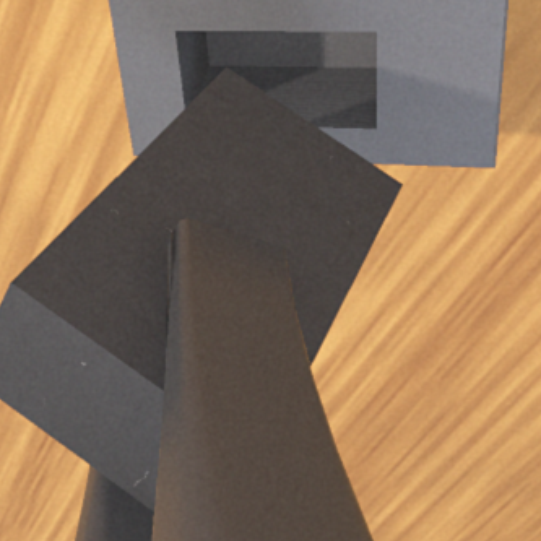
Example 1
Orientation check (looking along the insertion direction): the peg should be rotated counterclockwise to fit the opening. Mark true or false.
True

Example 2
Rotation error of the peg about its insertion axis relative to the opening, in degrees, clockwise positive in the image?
+30

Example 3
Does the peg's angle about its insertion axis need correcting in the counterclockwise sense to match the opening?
Yes.

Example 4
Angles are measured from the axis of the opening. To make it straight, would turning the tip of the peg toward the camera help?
Yes

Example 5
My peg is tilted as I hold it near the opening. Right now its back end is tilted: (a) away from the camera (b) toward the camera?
b

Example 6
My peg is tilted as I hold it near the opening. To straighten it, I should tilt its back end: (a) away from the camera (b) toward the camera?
a

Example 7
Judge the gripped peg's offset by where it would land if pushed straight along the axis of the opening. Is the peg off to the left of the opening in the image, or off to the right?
It's off to the right.

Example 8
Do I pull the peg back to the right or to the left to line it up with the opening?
left

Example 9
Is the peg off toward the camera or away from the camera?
away from the camera

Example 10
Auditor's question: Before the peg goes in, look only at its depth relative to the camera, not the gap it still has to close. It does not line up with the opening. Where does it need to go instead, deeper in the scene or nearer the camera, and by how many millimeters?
Nearer the camera, 3.9 mm

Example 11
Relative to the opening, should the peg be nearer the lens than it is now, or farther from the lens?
Nearer

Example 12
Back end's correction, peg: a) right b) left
a

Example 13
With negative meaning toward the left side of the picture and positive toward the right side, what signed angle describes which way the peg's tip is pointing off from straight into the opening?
+13°

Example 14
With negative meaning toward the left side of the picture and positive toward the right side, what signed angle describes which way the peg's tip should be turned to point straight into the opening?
-13°
